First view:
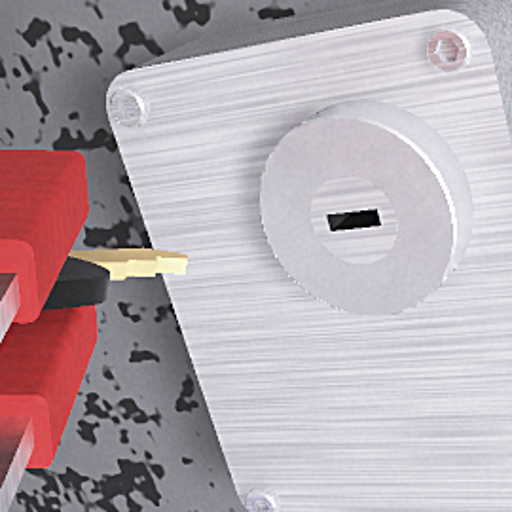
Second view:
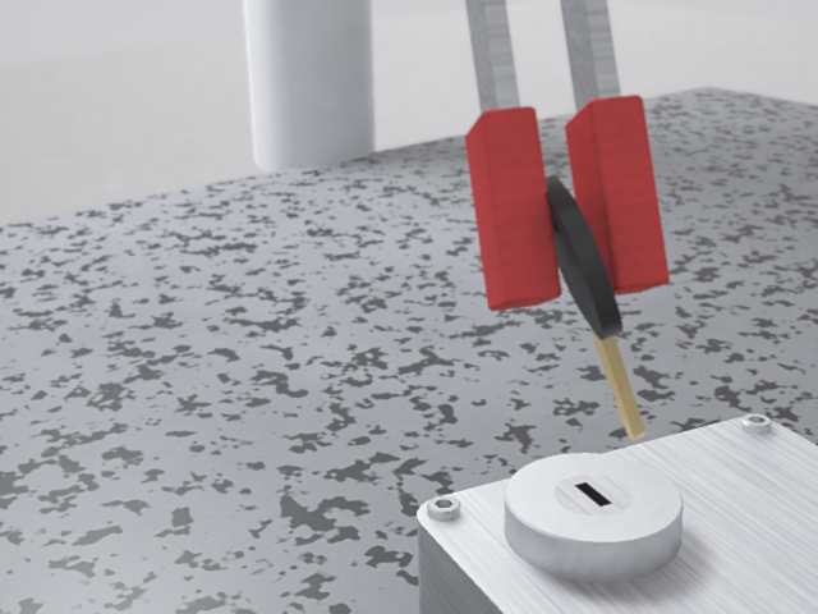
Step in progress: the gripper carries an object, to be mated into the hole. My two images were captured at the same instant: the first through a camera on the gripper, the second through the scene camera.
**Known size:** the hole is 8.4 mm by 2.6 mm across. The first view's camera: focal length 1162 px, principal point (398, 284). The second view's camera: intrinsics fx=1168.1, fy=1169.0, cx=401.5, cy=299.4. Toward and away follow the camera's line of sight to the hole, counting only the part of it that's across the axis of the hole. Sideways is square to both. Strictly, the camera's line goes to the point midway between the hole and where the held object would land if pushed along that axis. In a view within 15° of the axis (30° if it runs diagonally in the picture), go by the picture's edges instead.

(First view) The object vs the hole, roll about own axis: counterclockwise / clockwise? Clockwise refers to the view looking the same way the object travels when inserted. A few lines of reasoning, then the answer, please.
Across its tip, its midline runs from (178, 267) to (180, 253)
Matched to the hole, that would run from (180, 268) to (178, 253)
So it's rolled about 17° clockwise
Answer: clockwise
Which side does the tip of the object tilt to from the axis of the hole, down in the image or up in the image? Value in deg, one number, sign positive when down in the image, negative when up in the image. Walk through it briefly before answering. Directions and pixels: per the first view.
Tip at (179, 260)
20 mm back along its center line: (78, 266)
If it were straight, that would be at (92, 325)
The difference has a component of 53.9 px up in the image
At about 8.37 px/mm, that's 53.9 / 8.37 = 6.4 mm
Its rear end leans asin(6.4 / 20) = 19° that way, so its tip points down in the image
Answer: +19
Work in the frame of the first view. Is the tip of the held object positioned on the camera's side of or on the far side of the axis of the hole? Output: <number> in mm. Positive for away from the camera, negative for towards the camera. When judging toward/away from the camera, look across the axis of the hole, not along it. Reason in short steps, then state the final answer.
The first view: tip at (179, 260), hole at (353, 220)
The second view: tip at (635, 434), hole at (593, 494)
Let g be the gap along the axis, d the offset away from the first view's camera, and s the offset downward in the first view
s ≈ -11.0 mm
In the first view it looks 21.2 mm out along the axis: 0.54 g + 0.84 d + 0.05 s = 21.2
In the second view it looks 9.8 mm out along the axis: 0.86 g - 0.23 d + 0.45 s = 9.8
Solving: g = 20.5 mm, d = 12.7 mm
Answer: +12.7
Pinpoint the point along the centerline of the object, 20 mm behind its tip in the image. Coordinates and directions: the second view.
(602, 334)
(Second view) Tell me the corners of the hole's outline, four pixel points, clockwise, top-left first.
(573, 485), (586, 482), (612, 503), (600, 507)
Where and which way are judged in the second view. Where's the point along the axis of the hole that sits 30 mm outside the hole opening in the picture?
(600, 339)
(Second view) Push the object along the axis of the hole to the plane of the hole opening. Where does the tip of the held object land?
(629, 545)
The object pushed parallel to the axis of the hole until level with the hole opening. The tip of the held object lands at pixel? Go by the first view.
(251, 207)
